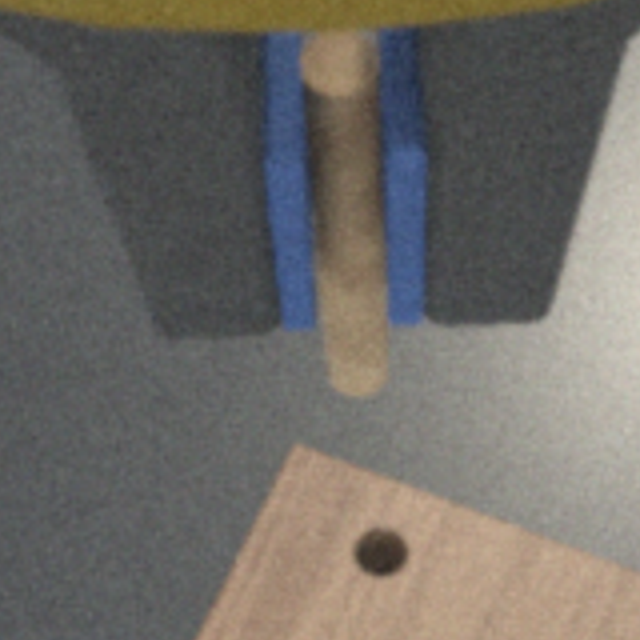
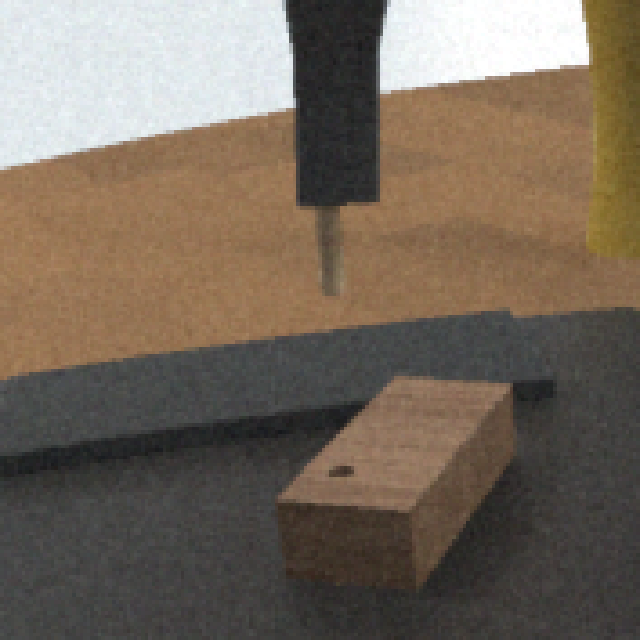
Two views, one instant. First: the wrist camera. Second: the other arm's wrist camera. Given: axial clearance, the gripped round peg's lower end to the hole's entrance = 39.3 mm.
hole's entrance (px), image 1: [381, 552]
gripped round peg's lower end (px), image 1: [358, 370]
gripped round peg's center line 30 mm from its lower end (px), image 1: [343, 131]
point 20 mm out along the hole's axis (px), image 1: [378, 461]
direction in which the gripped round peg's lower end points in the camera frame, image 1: [0.03, 0.34, 0.94]
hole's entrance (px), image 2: [341, 471]
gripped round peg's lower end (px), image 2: [333, 292]
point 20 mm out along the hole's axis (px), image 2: [332, 382]
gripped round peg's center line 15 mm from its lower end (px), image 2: [327, 219]
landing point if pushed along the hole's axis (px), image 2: [350, 473]
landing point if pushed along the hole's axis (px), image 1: [367, 567]
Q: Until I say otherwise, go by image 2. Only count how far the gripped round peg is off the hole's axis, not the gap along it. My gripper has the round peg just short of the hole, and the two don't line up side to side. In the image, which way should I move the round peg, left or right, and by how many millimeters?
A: Left, 1.8 mm
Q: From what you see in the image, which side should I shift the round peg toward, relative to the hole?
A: The left
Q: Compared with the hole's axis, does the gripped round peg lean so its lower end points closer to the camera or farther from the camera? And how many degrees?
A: farther, 0.5°
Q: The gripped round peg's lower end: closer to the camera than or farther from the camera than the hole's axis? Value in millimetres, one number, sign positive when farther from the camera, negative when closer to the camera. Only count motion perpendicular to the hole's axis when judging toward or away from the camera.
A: -1.6
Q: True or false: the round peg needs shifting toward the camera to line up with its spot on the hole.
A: False
